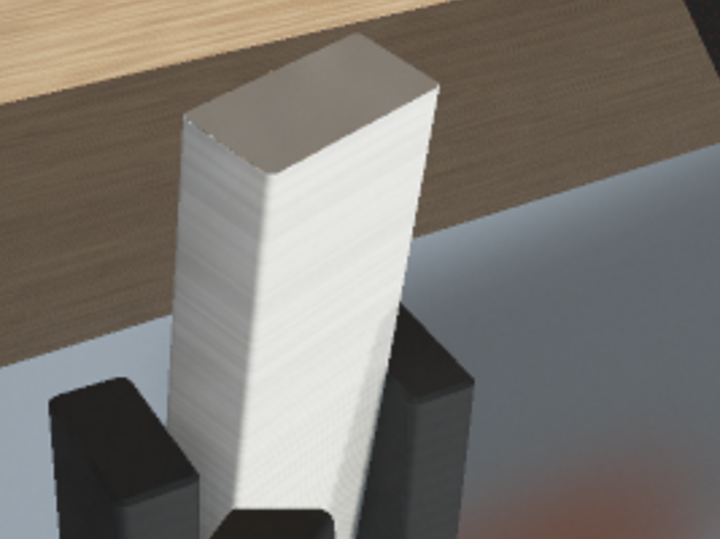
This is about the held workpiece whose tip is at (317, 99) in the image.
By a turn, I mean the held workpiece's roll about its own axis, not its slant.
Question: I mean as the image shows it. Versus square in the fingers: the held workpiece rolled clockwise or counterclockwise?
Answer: counterclockwise
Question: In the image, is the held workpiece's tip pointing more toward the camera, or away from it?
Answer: toward
